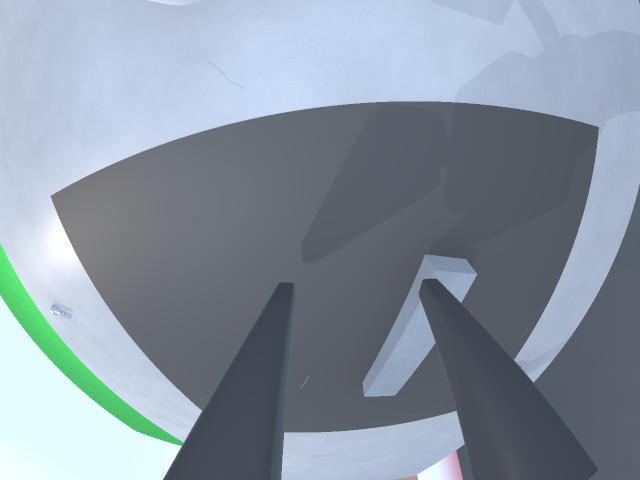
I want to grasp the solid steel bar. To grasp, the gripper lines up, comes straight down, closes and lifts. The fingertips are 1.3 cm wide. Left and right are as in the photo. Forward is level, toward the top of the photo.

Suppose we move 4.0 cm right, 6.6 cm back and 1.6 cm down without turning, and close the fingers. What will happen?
It's held firmly, and lifts cleanly.

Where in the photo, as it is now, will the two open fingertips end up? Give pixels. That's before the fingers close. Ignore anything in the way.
(361, 344) and (441, 337)
